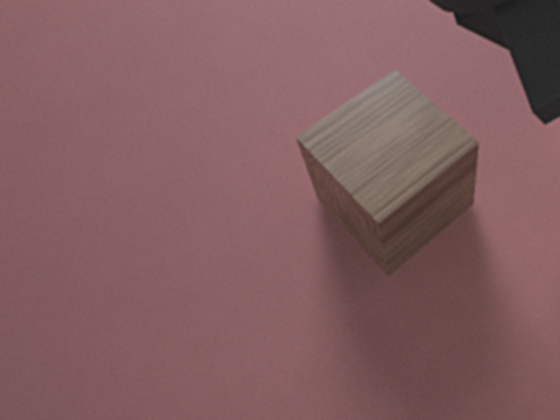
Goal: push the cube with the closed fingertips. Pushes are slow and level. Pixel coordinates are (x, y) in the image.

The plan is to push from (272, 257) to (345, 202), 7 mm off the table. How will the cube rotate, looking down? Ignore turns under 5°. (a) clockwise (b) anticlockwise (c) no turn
a
